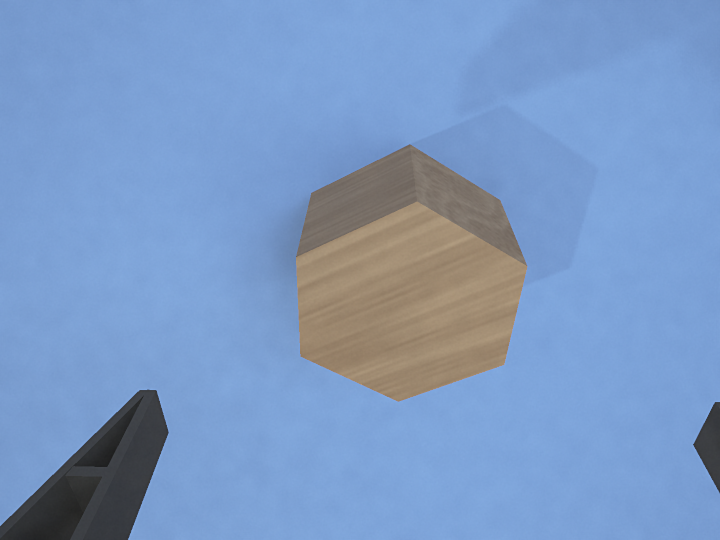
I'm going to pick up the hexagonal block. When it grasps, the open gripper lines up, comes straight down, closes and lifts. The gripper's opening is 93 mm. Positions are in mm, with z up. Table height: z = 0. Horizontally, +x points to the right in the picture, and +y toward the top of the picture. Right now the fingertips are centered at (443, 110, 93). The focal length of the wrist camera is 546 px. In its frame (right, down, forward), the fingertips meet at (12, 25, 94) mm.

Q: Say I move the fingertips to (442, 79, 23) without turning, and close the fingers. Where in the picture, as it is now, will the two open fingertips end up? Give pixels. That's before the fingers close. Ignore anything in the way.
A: (253, 308) and (553, 313)

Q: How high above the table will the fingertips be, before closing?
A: 23 mm

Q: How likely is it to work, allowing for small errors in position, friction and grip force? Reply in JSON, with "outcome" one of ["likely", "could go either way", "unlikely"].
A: {"outcome": "likely"}
